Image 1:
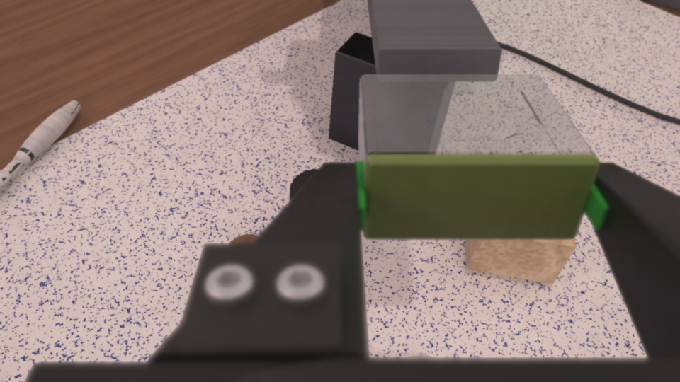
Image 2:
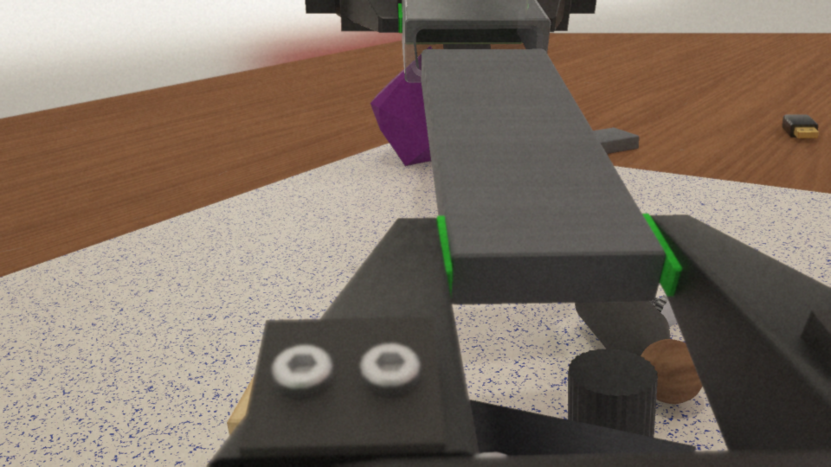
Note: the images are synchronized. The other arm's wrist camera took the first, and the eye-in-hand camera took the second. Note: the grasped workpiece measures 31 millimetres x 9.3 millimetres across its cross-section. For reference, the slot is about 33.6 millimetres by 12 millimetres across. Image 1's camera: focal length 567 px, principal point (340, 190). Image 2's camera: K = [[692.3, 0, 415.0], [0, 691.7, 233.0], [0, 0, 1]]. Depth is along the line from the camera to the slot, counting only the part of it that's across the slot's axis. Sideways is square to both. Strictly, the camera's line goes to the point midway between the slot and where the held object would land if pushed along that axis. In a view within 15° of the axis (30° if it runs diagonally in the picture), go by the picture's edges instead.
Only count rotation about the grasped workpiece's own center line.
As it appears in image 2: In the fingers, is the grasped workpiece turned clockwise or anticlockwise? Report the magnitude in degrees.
0 degrees
